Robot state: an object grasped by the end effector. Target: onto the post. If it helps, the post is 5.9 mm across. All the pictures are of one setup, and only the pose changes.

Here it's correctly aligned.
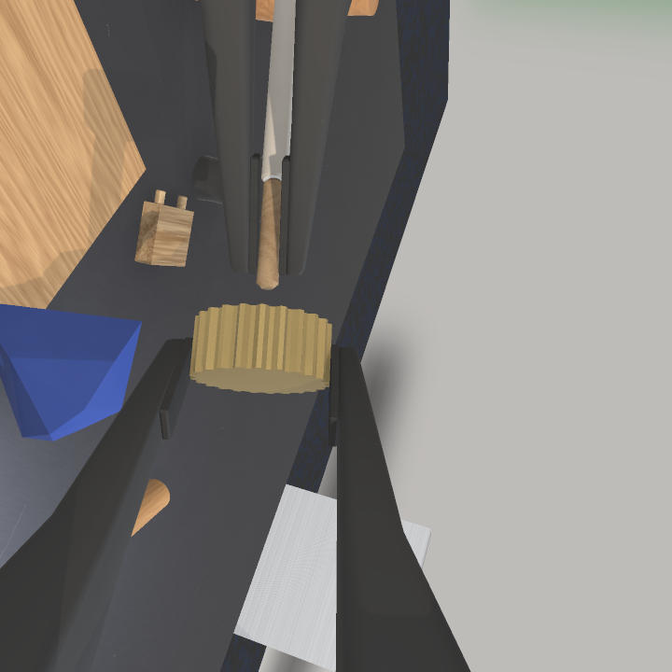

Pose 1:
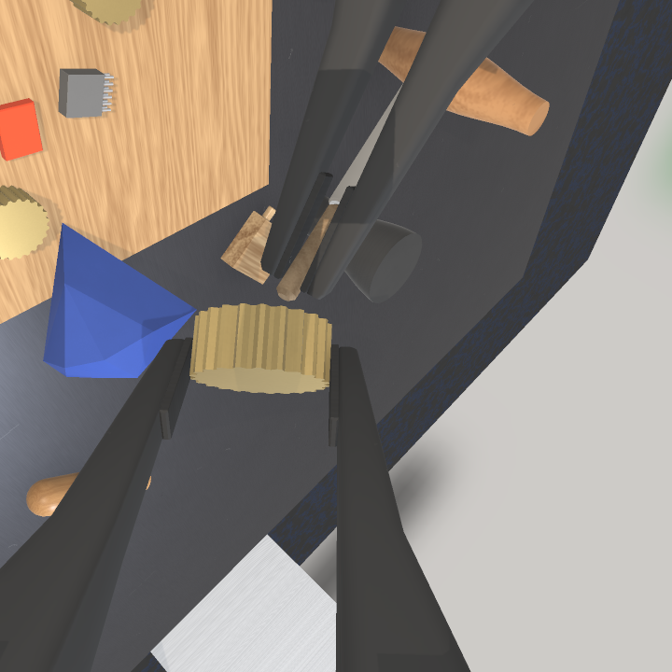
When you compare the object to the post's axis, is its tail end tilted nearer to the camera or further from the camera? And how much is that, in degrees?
0°

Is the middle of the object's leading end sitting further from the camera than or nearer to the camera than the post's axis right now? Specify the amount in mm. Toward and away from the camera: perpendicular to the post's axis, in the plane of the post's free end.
further, 1.2 mm

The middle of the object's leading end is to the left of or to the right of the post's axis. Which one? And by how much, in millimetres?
left, 0.5 mm

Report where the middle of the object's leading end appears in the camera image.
(264, 324)

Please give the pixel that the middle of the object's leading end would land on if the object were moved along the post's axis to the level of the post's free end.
(281, 297)

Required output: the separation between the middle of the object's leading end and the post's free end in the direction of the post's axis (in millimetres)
8.9 mm

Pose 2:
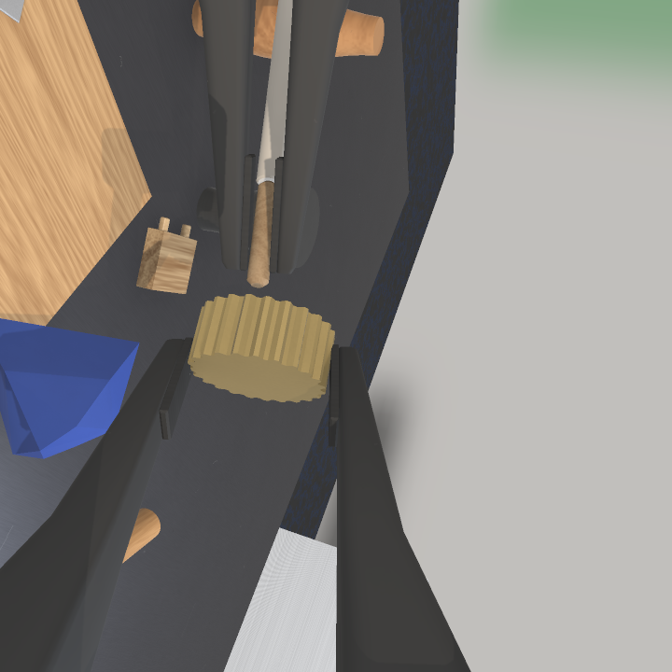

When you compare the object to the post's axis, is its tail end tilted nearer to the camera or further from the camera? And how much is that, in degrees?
nearer, 3°

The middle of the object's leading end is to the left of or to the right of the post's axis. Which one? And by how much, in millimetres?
right, 4.1 mm

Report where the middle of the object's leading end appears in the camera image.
(268, 325)

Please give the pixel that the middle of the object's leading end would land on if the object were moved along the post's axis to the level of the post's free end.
(272, 286)

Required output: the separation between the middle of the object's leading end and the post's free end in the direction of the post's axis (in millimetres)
11.1 mm
